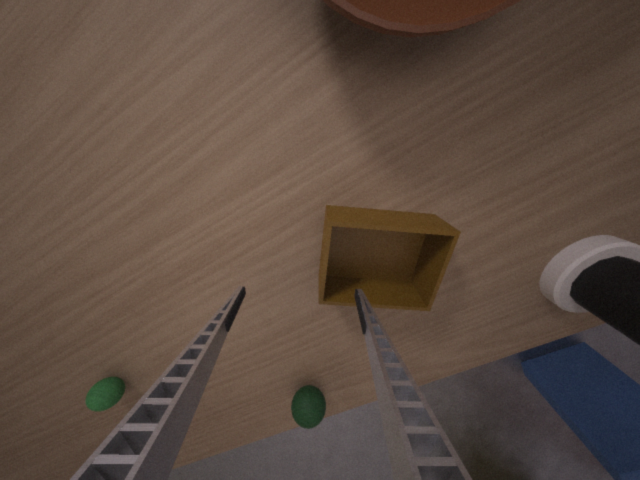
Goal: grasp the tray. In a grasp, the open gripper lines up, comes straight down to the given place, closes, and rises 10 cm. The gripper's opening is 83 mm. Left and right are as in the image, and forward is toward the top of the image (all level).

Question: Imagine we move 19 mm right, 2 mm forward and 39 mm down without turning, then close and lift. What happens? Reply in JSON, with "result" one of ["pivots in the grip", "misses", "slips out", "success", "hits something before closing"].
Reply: {"result": "success"}

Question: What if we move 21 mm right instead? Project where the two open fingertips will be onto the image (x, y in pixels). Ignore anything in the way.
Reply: (273, 289) and (382, 292)

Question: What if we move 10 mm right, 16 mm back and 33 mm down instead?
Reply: (269, 281) and (359, 283)
